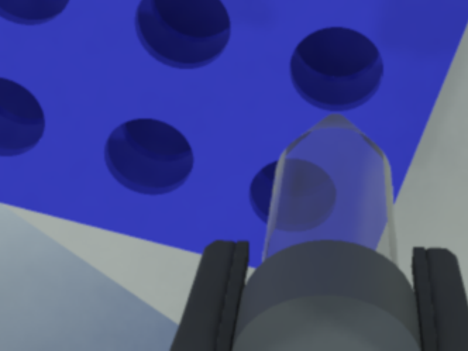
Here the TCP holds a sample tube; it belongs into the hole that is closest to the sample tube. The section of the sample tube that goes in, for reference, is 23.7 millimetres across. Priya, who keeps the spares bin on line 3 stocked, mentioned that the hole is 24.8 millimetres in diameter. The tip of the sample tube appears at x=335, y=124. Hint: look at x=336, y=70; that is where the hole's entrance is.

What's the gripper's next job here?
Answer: It's lined up and straight, so guide it straight in.
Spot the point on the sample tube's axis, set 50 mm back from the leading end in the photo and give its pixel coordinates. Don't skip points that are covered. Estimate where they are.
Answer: x=329, y=273
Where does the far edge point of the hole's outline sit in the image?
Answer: x=334, y=111
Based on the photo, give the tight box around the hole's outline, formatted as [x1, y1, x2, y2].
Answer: [289, 26, 383, 111]
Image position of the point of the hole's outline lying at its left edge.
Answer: x=289, y=68
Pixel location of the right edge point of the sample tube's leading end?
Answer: x=348, y=124
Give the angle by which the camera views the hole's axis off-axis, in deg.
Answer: 26.2 degrees
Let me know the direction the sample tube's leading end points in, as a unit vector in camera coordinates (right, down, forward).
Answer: [0.01, -0.38, 0.92]
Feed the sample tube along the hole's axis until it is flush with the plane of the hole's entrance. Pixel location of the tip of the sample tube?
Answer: x=337, y=70
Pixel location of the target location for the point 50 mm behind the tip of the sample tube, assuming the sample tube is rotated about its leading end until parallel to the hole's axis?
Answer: x=330, y=272
